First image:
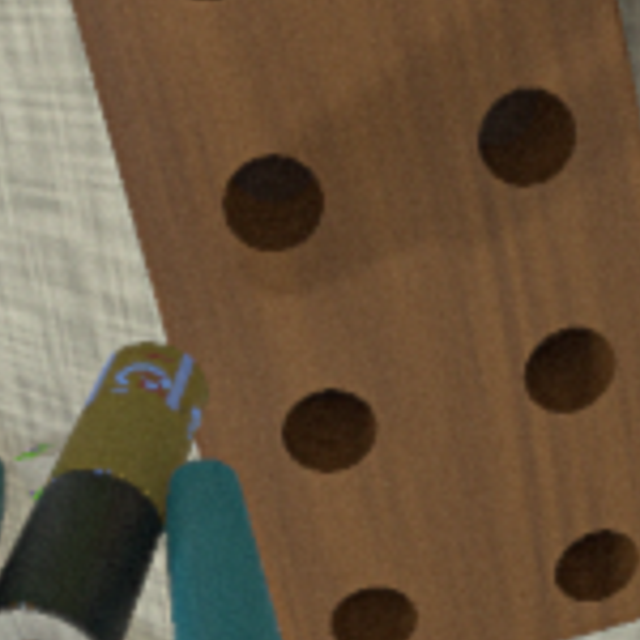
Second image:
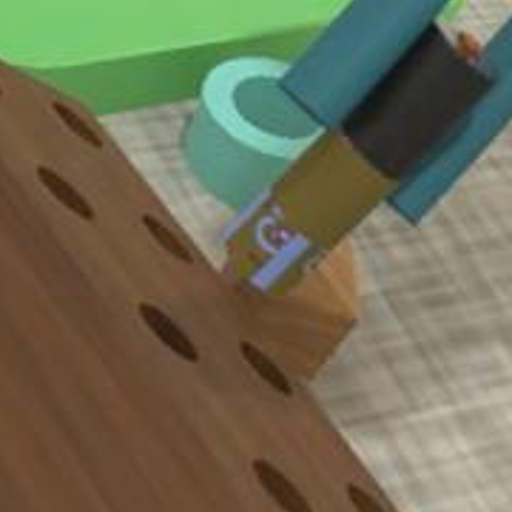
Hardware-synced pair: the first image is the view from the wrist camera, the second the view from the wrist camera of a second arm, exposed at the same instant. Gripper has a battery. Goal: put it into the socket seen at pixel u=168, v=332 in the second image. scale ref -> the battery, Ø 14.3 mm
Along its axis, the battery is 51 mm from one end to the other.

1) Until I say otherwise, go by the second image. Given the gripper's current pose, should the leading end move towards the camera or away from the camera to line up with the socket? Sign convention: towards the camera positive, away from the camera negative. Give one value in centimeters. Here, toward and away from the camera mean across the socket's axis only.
-2.32
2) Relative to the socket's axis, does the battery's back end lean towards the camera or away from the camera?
towards
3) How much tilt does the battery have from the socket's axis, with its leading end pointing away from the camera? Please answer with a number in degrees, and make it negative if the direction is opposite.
11
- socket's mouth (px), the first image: [273, 203]
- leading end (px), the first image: [154, 386]
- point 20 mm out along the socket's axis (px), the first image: [273, 247]
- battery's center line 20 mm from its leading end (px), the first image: [116, 478]
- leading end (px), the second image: [254, 264]
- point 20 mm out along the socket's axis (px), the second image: [245, 254]
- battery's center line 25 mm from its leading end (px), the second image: [358, 159]
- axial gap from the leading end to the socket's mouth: 2.47 cm
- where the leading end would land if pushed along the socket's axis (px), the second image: [152, 368]
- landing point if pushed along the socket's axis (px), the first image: [170, 316]
